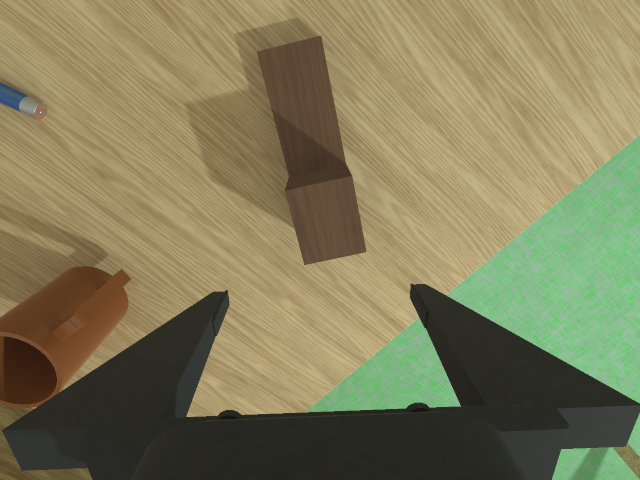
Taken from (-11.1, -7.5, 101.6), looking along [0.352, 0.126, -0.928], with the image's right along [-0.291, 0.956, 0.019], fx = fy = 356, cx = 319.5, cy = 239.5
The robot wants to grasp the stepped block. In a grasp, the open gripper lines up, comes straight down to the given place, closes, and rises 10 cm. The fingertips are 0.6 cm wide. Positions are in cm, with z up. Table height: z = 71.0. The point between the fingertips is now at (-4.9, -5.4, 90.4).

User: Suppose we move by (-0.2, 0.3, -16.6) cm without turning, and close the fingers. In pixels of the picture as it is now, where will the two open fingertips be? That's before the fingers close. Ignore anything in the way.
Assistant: (278, 185) and (360, 183)

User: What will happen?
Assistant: It's held firmly, and lifts cleanly.

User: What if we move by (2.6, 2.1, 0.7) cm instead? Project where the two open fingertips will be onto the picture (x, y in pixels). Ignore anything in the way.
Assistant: (267, 378) and (441, 371)

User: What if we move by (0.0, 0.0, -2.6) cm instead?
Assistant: (242, 265) and (394, 260)

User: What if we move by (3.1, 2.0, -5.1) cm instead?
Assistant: (276, 304) and (398, 299)
